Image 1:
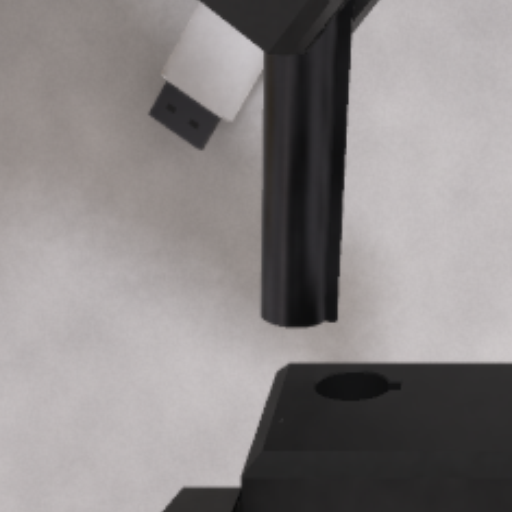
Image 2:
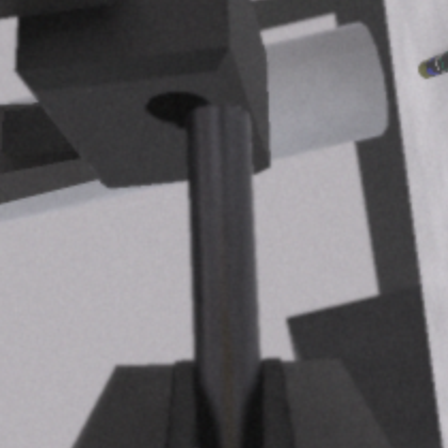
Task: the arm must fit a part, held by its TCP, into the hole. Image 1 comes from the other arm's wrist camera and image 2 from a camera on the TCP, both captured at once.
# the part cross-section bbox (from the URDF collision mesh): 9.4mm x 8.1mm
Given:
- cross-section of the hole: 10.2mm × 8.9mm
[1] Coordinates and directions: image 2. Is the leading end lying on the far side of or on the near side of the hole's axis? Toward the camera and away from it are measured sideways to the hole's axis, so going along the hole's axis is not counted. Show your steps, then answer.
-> Image 2: leading end at [217, 117], hole at [178, 109]
Image 1: leading end at [293, 317], hole at [352, 384]
Let g be the gap along the axis, d the offset away from image 2's camera, and s the offset to the right in image 2
s ≈ 5.1 mm
In image 2 it looks 1.0 mm out along the axis: 0.87 g + 0.49 d - 0.01 s = 1.0
In image 1 it looks -7.0 mm across the axis (right is positive): 0.96 d + 0.28 s = -7.0
Solving: g = 6.2 mm, d = -8.8 mm
=> Near side
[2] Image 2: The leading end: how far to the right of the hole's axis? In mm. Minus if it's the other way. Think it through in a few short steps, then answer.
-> Leading end at [217, 117], hole at [178, 109]
Gap along the axis ≈ 6.1 mm
Pushed straight in, it lands at [217, 74]
Its miss has a component of 38.9 px right
Scale that way ≈ 7.56 px/mm
Offset = 38.9 / 7.56 = 5.1 mm
=> 5.1
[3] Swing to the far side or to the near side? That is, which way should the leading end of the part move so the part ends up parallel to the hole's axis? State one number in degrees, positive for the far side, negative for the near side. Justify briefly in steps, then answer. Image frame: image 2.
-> If it were straight, the part would be seen about 61° from end-on
It's seen about 66° from end-on
Its rear end leans 66 - 61 = 5° to the far side, so its leading end points to the near side
=> 5
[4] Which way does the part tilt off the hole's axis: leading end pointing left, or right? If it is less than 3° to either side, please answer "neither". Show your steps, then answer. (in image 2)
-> Leading end at [217, 117]
30 mm back along its center line: [226, 351]
If it were straight, that would be at [222, 347]
The difference has a component of 5.3 px right
At about 8.43 px/mm, that's 5.3 / 8.43 = 0.6 mm
Its rear end leans asin(0.6 / 30) = 1° that way, so its leading end points left
=> neither
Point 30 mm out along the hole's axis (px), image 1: [344, 122]
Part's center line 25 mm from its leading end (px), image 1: [299, 104]
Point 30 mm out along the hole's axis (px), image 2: [179, 319]
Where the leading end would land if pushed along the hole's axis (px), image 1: [296, 363]
